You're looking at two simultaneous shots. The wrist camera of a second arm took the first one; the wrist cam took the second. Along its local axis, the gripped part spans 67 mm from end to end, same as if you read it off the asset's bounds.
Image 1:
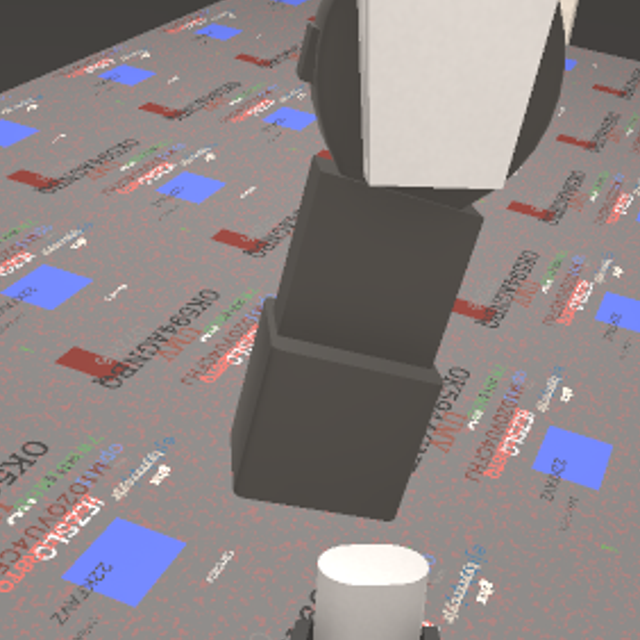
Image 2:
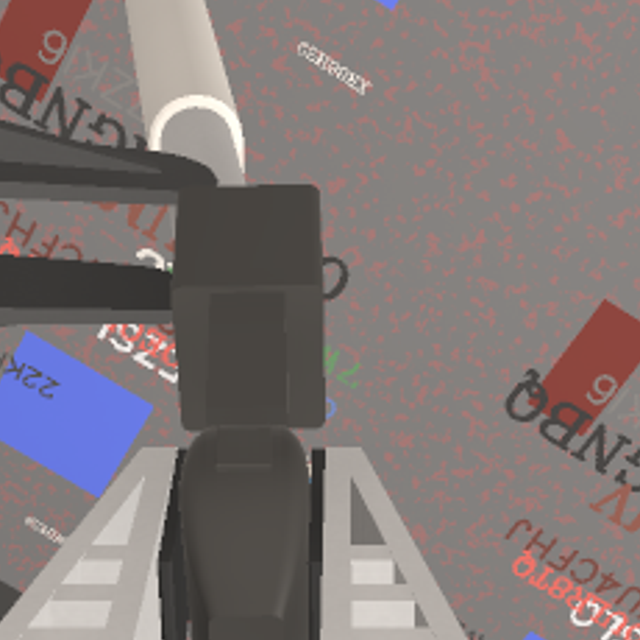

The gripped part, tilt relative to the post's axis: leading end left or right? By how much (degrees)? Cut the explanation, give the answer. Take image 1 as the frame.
12.0° left
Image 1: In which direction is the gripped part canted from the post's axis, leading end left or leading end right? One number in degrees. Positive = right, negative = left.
-12.0
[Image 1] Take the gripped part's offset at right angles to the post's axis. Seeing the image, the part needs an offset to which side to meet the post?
The right
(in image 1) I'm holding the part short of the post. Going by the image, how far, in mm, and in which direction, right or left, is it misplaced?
9.7 mm, left
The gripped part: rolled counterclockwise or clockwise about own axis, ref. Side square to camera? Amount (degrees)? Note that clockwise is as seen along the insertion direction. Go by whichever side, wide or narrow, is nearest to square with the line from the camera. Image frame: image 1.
14.0° counterclockwise
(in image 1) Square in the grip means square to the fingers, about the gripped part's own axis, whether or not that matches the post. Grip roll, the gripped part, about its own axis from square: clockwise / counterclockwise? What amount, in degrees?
0.2° clockwise
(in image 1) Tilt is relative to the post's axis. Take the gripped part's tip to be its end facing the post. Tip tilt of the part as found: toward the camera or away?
As found, the tip is tilted 4.9° away from the camera.
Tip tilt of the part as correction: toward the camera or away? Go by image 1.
As correction, the tip should be tilted 4.9° toward the camera.
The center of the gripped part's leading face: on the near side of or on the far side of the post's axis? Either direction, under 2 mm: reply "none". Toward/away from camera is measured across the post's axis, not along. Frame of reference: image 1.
none
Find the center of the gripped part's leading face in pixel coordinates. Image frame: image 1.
(310, 476)
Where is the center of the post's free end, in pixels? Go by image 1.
(373, 563)
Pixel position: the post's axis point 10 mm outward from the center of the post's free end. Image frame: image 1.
(379, 499)
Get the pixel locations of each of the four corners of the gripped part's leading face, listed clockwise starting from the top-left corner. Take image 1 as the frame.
(229, 431), (375, 458), (396, 524), (232, 497)
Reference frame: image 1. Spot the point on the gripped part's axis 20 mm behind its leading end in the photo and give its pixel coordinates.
(350, 343)
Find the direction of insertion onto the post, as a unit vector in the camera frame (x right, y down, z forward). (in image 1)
[-0.10, 0.92, 0.37]
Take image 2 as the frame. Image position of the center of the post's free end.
(225, 284)
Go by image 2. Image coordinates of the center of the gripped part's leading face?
(251, 257)
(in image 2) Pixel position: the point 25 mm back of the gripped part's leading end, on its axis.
(250, 385)
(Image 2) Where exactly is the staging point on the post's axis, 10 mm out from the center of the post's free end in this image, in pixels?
(233, 317)
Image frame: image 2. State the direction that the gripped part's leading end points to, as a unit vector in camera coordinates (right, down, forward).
[-0.04, -0.69, 0.73]
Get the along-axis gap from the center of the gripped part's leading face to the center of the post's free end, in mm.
12.4
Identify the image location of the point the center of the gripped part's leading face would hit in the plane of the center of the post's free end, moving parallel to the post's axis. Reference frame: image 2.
(241, 217)
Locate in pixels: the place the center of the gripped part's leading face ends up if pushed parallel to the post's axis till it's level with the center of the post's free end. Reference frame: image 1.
(305, 556)
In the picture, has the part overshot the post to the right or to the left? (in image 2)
It has overshot to the right.
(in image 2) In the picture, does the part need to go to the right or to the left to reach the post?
It needs to go to the left.
